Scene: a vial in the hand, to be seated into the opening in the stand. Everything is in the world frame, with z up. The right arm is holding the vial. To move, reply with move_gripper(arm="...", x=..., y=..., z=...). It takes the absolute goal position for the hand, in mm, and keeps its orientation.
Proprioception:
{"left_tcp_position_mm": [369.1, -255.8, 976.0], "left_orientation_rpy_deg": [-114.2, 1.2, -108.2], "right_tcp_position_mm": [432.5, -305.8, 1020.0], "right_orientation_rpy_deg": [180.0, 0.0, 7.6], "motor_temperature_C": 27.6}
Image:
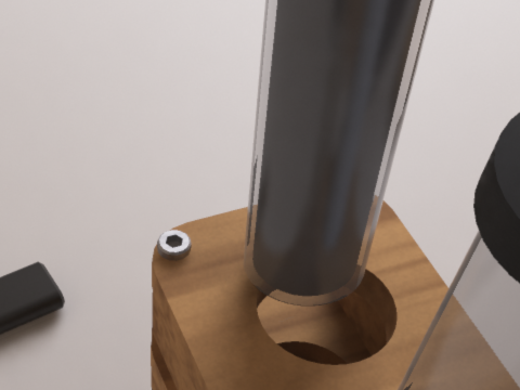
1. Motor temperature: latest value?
27.6 C
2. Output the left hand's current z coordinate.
976.0
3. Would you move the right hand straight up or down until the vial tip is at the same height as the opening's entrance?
move_gripper(arm="right", x=432.5, y=-305.8, z=1016.9)
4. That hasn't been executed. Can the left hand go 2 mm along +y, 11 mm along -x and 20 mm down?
move_gripper(arm="left", x=358.1, y=-253.8, z=956.0)
